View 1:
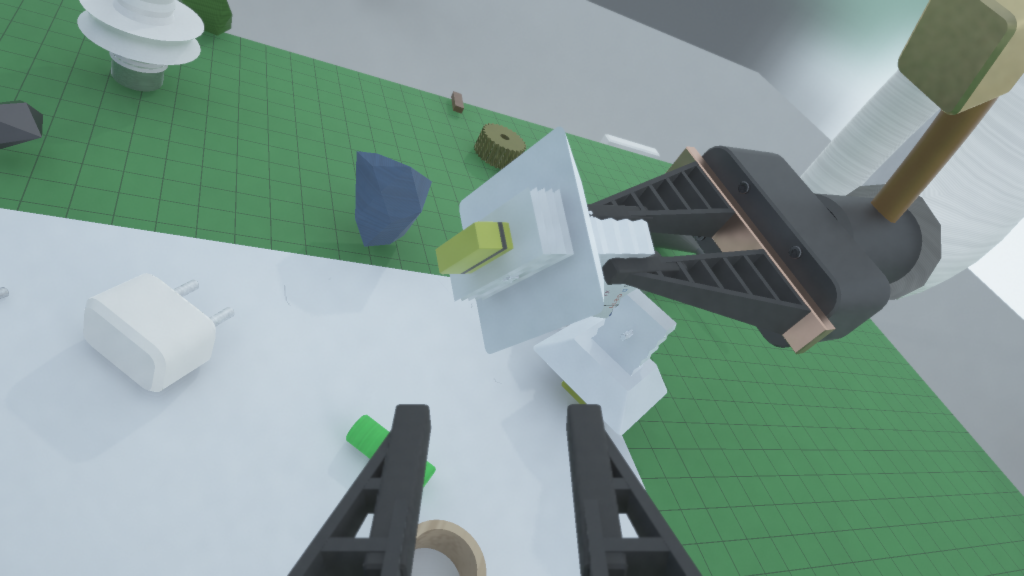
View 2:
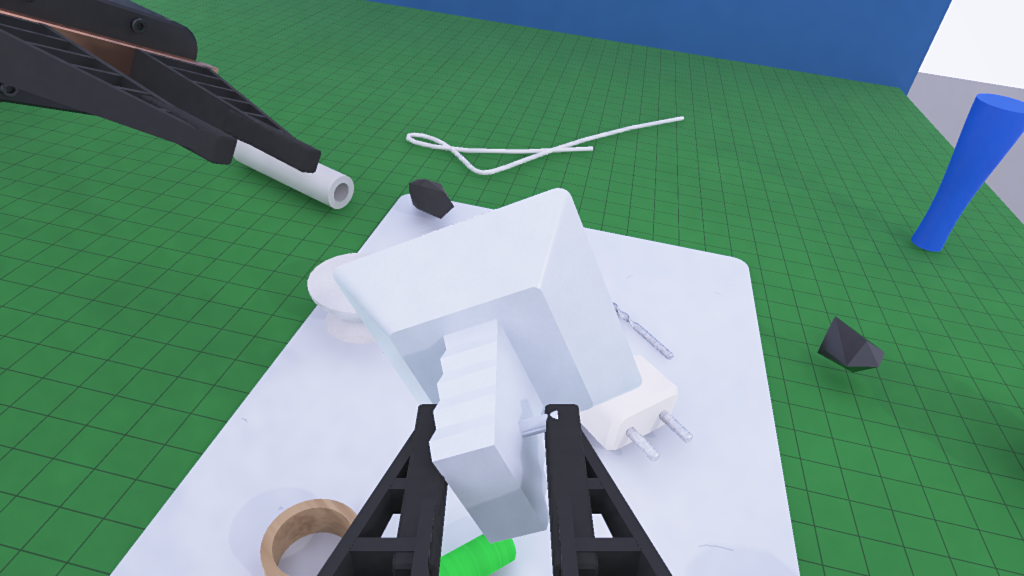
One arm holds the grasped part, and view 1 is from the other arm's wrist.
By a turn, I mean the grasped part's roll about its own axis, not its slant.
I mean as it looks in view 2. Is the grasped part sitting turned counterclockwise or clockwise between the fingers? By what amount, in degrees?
22 deg counterclockwise

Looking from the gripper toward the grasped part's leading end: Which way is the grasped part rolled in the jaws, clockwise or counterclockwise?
Counterclockwise

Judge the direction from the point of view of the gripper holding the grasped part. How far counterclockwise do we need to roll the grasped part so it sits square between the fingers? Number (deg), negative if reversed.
-22

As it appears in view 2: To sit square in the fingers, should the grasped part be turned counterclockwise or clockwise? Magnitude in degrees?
22 deg clockwise
